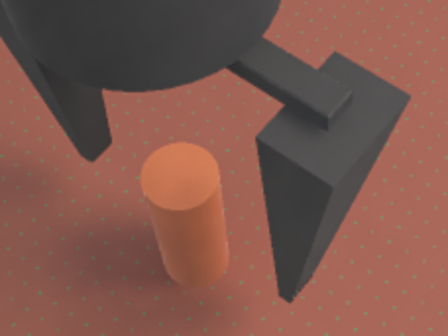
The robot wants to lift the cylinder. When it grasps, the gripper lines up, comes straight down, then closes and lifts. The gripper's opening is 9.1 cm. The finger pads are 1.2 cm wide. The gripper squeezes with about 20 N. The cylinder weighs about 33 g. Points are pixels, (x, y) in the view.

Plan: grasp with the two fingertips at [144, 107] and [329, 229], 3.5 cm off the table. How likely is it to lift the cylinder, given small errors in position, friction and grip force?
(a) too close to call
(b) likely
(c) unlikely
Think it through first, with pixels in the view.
Way in: clear.
Between the pads: nothing. They close 0.8 cm to the side of it.
Answer: c
